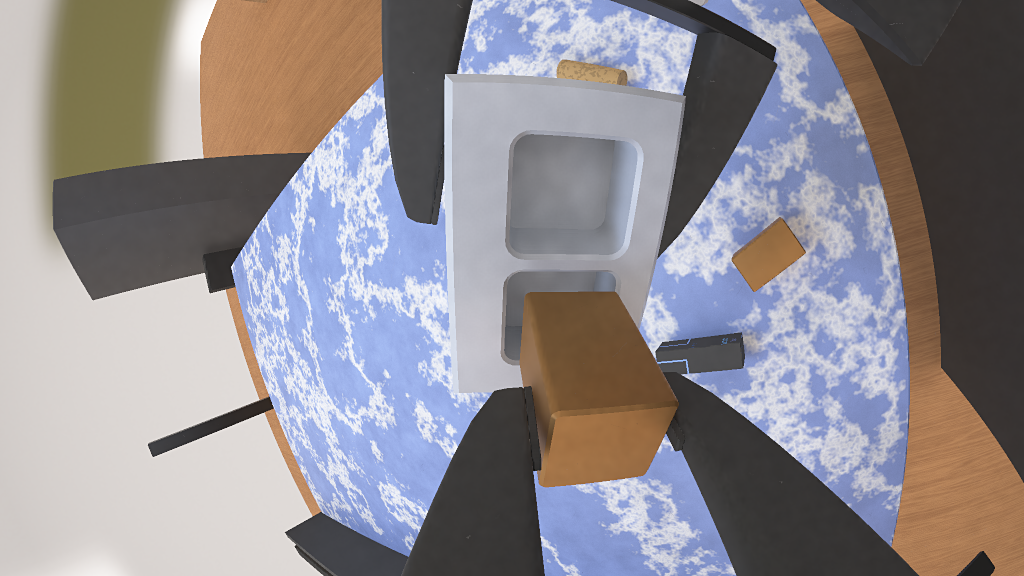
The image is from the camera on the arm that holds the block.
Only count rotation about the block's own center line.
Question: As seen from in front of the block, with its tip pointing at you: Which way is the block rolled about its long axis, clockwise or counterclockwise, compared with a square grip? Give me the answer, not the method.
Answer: counterclockwise

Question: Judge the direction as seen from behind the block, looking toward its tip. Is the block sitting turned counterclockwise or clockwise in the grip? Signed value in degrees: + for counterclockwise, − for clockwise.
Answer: -6

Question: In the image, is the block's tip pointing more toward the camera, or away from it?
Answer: away

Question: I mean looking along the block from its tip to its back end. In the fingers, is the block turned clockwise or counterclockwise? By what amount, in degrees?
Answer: counterclockwise, 6°
